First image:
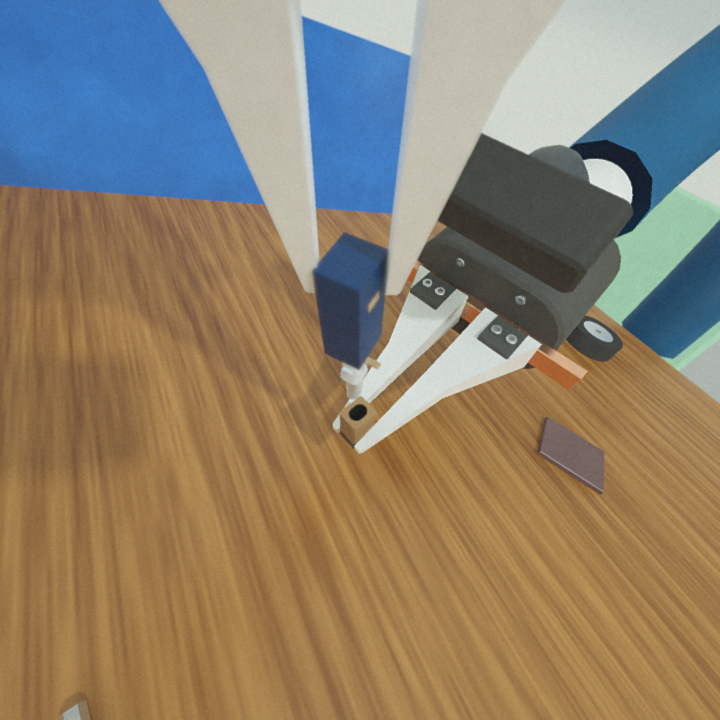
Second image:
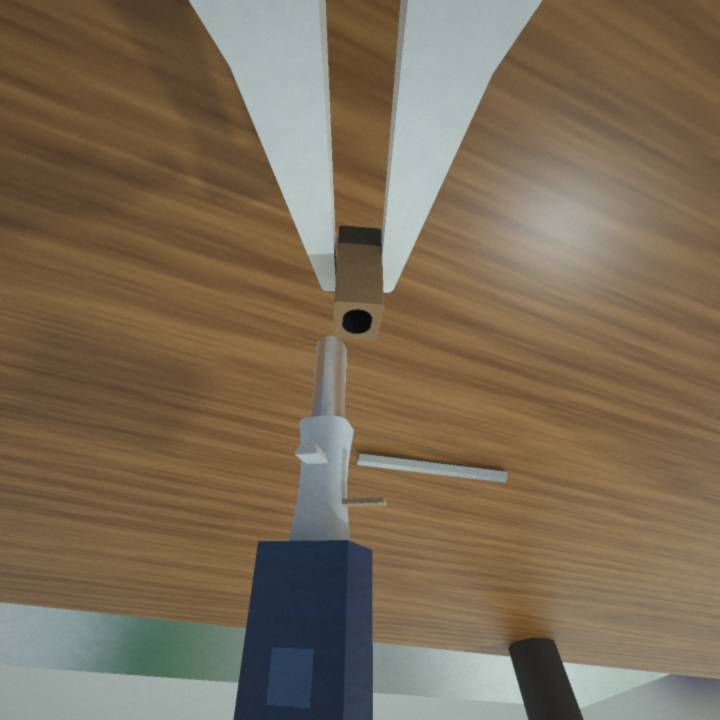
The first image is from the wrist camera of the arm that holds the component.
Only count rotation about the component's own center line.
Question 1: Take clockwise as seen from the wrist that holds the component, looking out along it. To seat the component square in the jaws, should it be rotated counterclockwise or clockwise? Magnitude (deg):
counterclockwise, 29°

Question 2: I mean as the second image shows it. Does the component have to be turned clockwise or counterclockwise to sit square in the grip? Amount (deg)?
counterclockwise, 29°

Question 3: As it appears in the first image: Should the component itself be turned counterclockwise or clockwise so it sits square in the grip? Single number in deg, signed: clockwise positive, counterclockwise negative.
-29

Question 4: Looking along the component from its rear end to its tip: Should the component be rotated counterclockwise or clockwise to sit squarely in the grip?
counterclockwise

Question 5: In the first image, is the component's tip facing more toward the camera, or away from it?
away
